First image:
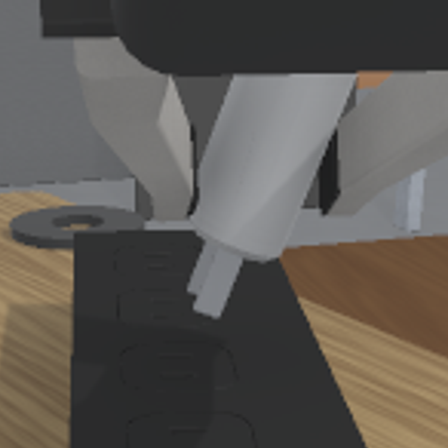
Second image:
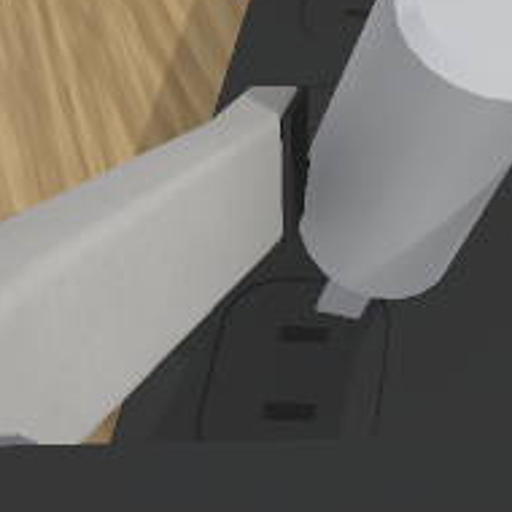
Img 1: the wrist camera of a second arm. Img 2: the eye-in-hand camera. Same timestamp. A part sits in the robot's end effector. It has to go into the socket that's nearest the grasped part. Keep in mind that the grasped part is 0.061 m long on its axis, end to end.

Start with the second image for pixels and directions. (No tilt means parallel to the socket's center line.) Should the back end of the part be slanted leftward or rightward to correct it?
It should be slanted leftward.
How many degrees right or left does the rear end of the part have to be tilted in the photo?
19.9° left.
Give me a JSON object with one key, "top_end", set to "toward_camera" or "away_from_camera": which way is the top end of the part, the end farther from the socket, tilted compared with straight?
{"top_end": "toward_camera"}
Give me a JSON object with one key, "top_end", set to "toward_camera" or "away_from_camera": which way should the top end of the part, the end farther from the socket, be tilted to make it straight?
{"top_end": "away_from_camera"}
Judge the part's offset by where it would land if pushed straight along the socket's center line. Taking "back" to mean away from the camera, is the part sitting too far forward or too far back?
too far back
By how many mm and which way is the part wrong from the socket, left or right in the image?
8 mm right
